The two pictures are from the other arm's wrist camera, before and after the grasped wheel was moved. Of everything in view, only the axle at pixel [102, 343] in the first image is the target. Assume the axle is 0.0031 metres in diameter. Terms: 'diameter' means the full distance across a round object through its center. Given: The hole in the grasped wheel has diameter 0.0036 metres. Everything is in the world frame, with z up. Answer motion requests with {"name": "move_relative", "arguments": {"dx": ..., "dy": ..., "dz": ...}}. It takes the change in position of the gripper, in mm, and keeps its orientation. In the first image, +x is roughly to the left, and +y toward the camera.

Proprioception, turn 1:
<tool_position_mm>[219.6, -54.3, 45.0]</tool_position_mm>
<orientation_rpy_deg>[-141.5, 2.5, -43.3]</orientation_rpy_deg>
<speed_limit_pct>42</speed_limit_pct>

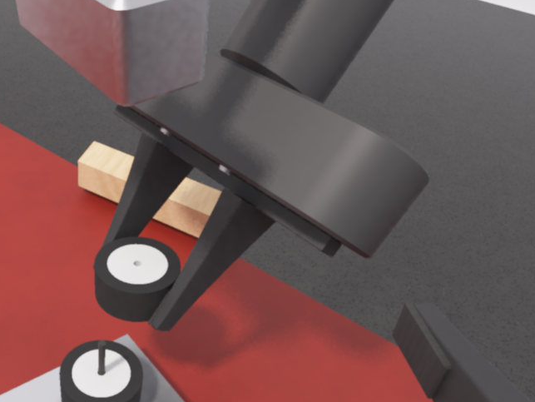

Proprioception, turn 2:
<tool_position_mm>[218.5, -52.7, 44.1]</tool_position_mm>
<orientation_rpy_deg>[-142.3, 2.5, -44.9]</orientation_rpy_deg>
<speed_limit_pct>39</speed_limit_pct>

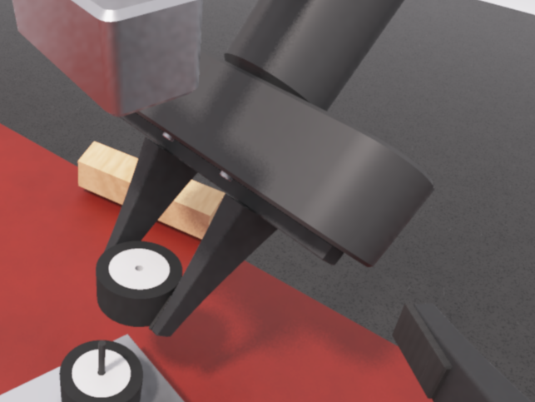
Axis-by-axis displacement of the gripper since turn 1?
[-1.1, 1.6, -0.9]
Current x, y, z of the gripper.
[218.5, -52.7, 44.1]
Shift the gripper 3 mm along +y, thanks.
{"name": "move_relative", "arguments": {"dx": 0.0, "dy": 3.0, "dz": 0.0}}
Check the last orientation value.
[-142.3, 2.5, -44.9]
